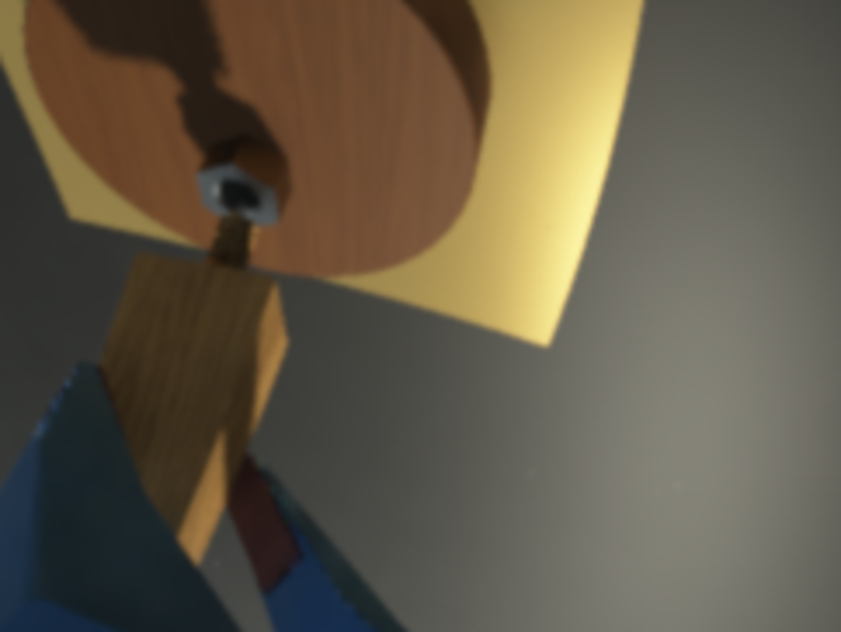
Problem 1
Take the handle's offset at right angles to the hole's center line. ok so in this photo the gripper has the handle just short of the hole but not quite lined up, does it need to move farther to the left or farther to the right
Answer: farther to the left
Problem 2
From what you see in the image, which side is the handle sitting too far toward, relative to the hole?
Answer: The right
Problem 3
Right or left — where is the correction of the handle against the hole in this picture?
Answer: Left
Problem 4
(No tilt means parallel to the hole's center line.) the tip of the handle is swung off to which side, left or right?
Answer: left
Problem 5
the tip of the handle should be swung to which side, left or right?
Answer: right
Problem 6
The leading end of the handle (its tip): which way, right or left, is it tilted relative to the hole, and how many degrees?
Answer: Left, 6.4°
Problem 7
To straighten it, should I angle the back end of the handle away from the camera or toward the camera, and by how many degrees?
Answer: Toward the camera, 3.9 degrees
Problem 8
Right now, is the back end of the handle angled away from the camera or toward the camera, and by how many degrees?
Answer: Away from the camera, 3.9 degrees
